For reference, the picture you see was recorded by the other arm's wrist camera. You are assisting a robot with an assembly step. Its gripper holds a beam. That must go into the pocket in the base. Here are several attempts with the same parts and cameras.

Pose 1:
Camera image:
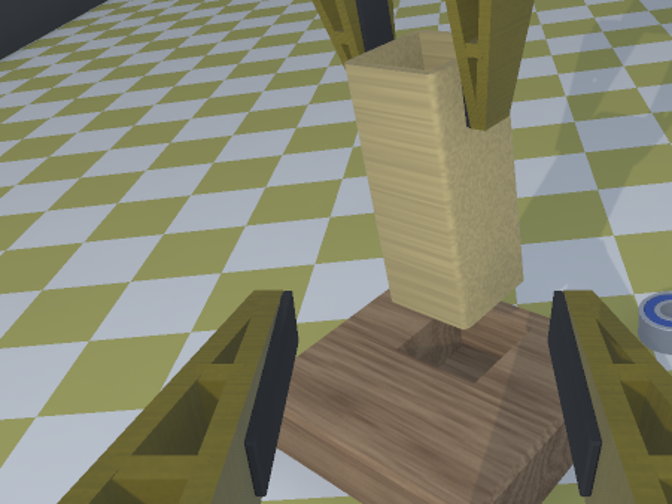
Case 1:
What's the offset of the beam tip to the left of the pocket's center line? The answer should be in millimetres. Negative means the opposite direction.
0.0
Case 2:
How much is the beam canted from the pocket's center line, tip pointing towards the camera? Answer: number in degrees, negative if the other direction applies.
0
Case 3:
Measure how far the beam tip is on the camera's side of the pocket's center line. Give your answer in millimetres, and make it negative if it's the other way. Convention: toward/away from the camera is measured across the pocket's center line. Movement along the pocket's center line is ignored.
0.0

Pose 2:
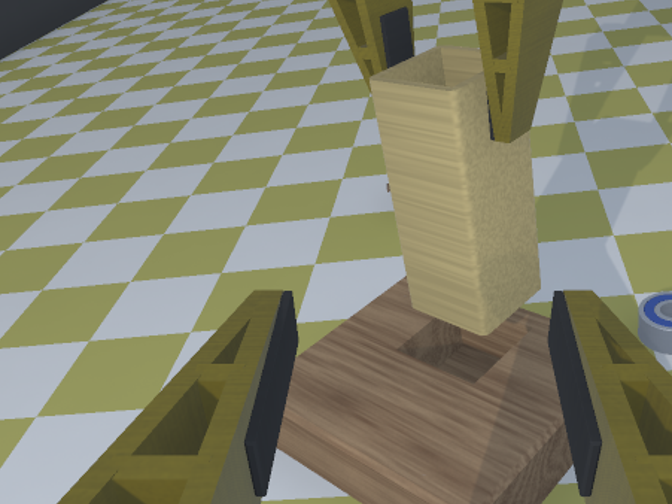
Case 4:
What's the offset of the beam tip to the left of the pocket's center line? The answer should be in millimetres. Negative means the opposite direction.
-5.5
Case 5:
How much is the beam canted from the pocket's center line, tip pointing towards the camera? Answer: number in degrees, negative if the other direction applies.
0
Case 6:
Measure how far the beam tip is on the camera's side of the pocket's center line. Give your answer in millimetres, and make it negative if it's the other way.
-3.6

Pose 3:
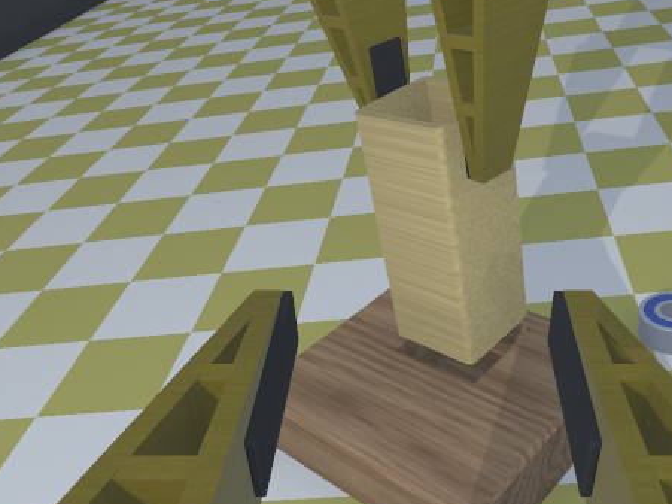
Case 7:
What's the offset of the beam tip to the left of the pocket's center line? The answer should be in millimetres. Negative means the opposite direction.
-0.2
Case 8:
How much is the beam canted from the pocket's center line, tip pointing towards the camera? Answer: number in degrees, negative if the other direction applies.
0
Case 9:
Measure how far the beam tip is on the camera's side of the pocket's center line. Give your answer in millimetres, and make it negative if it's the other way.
-0.3

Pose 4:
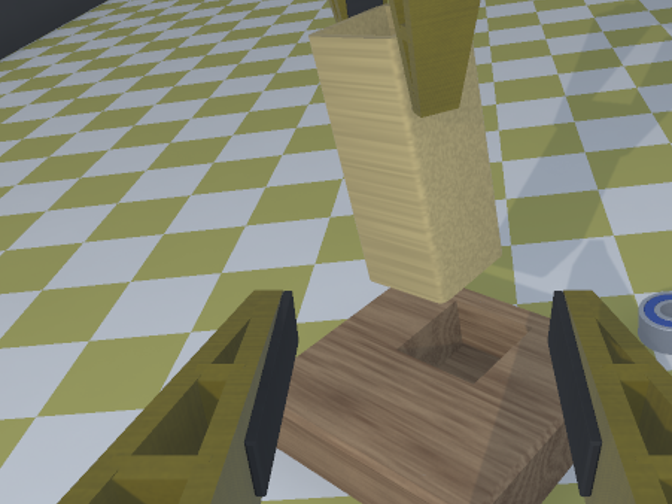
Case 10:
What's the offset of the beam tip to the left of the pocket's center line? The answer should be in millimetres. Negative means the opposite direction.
5.4
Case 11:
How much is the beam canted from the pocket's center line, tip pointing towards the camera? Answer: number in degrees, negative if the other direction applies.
1
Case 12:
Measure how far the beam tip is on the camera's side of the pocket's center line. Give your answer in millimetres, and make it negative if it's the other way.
-2.2

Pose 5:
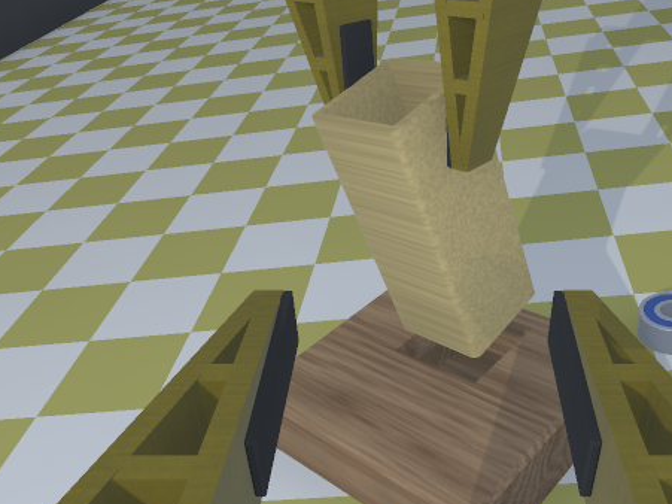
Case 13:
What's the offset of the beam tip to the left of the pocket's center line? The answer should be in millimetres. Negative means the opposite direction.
-2.5
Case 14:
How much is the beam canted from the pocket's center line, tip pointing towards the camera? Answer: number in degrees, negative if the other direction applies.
-6
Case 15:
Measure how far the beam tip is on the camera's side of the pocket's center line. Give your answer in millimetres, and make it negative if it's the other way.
6.2

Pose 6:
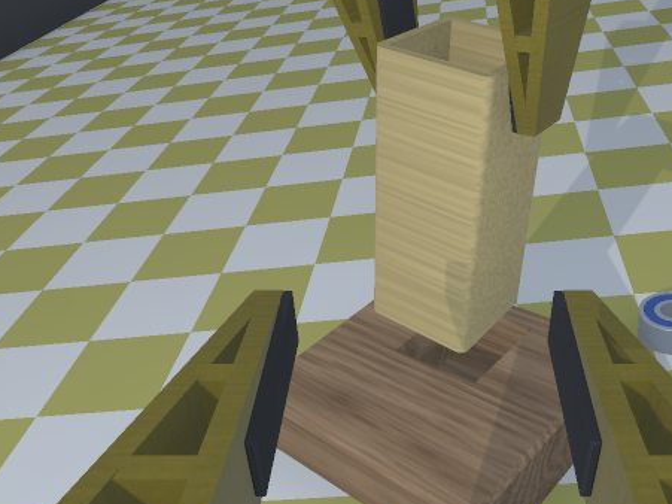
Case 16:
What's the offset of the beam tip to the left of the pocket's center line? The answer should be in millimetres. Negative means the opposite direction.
3.8
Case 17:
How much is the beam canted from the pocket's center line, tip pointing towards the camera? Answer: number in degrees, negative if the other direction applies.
-3
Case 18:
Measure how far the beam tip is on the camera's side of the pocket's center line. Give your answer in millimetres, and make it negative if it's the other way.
17.0

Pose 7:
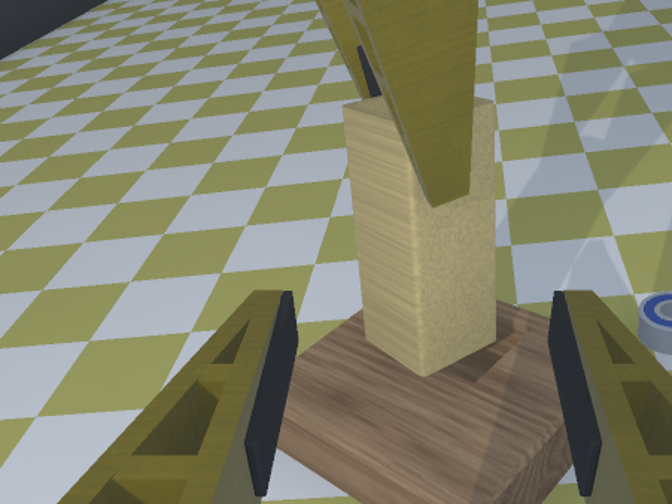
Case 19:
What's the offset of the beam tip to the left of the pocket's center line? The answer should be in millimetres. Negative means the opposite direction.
10.5
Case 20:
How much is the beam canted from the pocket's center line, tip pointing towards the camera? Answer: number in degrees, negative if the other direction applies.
5
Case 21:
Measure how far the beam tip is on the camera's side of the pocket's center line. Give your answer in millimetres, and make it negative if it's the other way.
3.8

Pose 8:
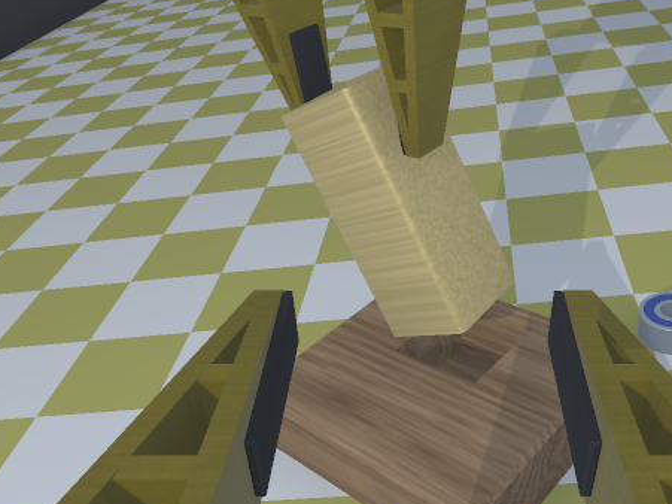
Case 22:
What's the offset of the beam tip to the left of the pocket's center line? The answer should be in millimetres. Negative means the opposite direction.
1.8
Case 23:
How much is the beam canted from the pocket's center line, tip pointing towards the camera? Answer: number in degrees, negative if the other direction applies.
13
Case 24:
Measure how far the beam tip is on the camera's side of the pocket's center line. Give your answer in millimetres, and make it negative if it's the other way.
2.1
